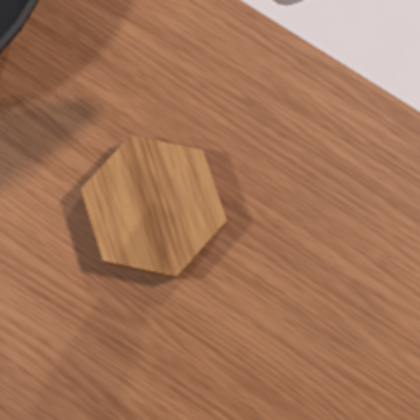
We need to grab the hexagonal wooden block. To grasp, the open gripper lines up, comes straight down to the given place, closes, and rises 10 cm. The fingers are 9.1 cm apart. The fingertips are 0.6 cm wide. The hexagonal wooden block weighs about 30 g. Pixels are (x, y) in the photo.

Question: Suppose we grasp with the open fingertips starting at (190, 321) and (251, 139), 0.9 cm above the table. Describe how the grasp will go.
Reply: A finger catches its edge, and pushes it aside.
